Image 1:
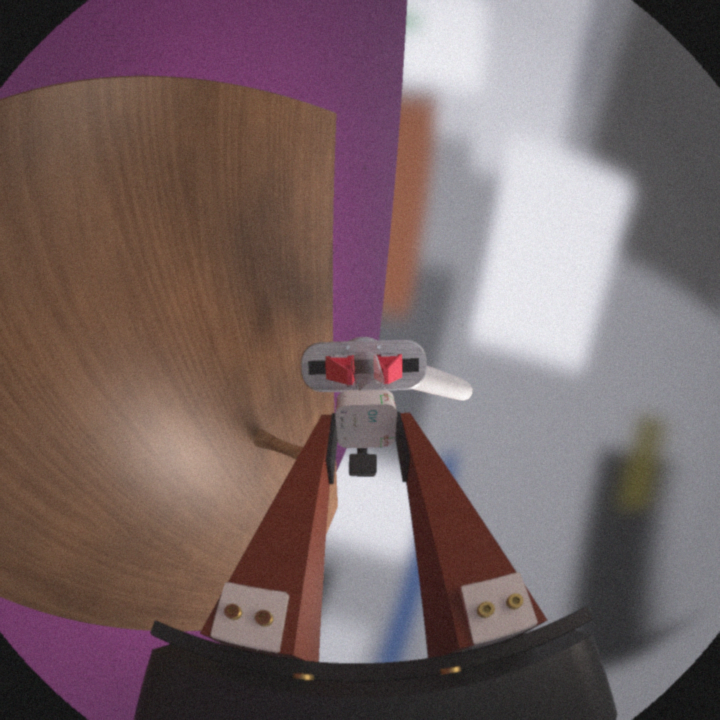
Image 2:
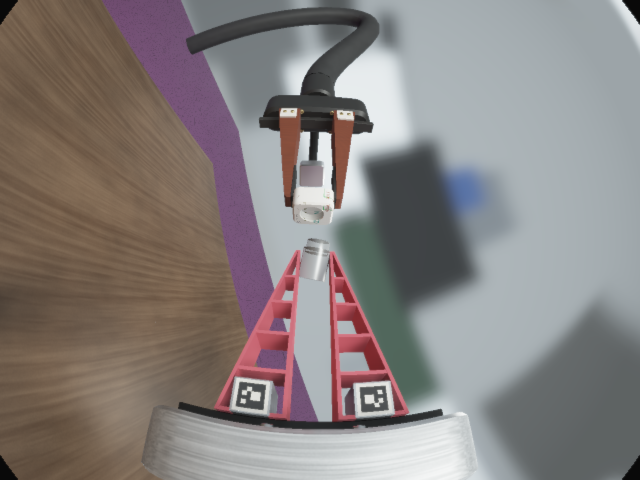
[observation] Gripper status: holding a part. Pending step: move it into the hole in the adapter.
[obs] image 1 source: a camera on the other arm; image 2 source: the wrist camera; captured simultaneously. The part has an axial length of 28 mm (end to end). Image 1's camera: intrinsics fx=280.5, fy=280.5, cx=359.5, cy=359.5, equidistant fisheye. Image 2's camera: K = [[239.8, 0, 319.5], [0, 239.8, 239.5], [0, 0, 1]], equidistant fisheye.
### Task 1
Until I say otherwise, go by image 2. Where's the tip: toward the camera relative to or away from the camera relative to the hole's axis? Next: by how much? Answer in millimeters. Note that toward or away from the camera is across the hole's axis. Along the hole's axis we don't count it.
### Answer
Away, 0.1 mm
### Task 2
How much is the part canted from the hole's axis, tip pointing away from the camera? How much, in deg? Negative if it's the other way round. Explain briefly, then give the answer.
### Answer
If it were straight, the part would be seen about 60° from end-on
It's seen about 79° from end-on
Its rear end leans 79 - 60 = 19° away from the camera, so its tip points toward the camera
So: -19
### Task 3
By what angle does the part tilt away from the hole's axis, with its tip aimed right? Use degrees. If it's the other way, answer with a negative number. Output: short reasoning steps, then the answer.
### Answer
Tip at (318,241)
20 mm back along its center line: (313,267)
If it were straight, that would be at (318,266)
The difference has a component of 4.4 px left
At about 1.42 px/mm, that's 4.4 / 1.42 = 3.1 mm
Its rear end leans asin(3.1 / 20) = 9° that way, so its tip points right
So: 9
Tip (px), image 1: (372,391)
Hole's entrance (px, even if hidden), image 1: (364,411)
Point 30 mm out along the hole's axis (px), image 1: (362,386)
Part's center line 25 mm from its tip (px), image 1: (365,364)
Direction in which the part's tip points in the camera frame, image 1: [0.17, 0.67, -0.72]
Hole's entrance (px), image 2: (311,214)
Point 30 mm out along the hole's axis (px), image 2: (310,248)
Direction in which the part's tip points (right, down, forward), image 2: [0.19, -0.96, 0.19]
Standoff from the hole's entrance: 23.8 mm
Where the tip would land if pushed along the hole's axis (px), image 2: (319,214)
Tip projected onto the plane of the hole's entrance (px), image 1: (374,411)
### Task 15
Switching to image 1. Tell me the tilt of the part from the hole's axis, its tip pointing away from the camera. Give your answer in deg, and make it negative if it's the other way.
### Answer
20
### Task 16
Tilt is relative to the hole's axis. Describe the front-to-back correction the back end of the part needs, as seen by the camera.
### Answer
Leaning away from the camera
